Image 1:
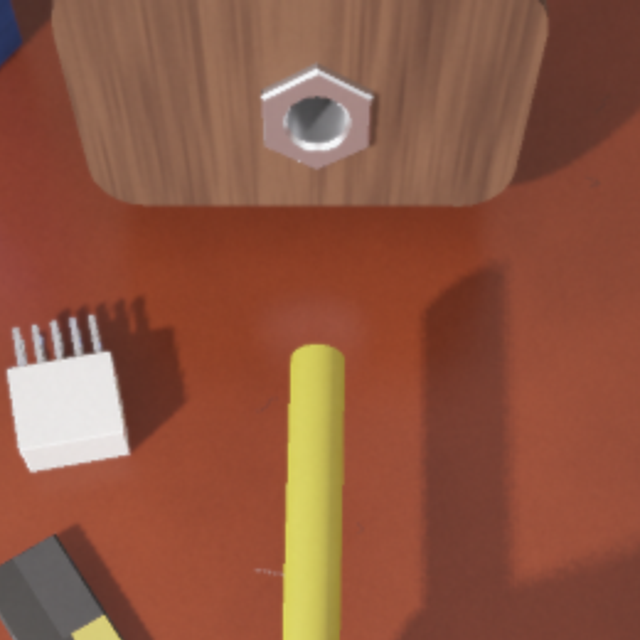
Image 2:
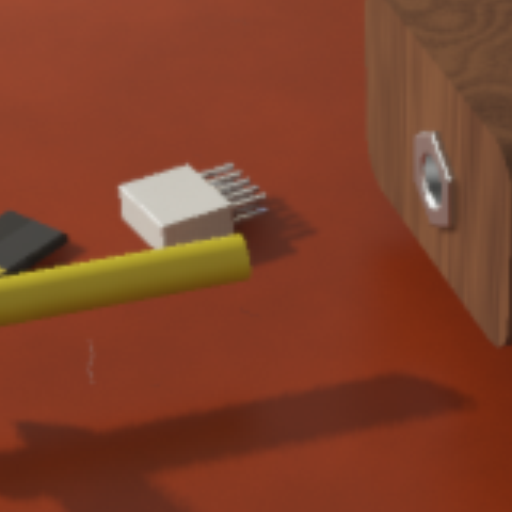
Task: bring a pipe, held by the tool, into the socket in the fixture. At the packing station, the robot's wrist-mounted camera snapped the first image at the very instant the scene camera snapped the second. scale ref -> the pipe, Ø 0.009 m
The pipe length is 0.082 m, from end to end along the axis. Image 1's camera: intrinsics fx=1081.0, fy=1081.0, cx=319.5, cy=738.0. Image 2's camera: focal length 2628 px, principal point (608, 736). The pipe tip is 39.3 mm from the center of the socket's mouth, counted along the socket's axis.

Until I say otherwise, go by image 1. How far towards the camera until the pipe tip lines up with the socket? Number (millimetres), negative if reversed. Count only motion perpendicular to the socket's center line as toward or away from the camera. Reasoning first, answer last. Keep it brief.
Image 1: leading end at (318, 360), socket at (317, 124)
Image 2: leading end at (243, 257), socket at (431, 180)
Let g be the gap along the axis, d the offset away from image 1's camera, and s the offset to the right in image 1
s ≈ 0.1 mm
In image 1 it looks 34.5 mm out along the axis: 0.72 g + 0.69 d = 34.5
In image 2 it looks 7.6 mm across the axis (down is positive): 0.84 d + 0.54 s = 7.6
Solving: g = 39.3 mm, d = 9.0 mm
Answer: 9.0
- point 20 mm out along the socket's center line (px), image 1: (317, 225)
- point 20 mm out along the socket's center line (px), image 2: (335, 199)
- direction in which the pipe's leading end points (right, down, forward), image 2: [0.92, -0.24, 0.32]
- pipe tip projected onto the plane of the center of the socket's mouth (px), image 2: (431, 220)
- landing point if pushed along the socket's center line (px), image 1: (317, 164)
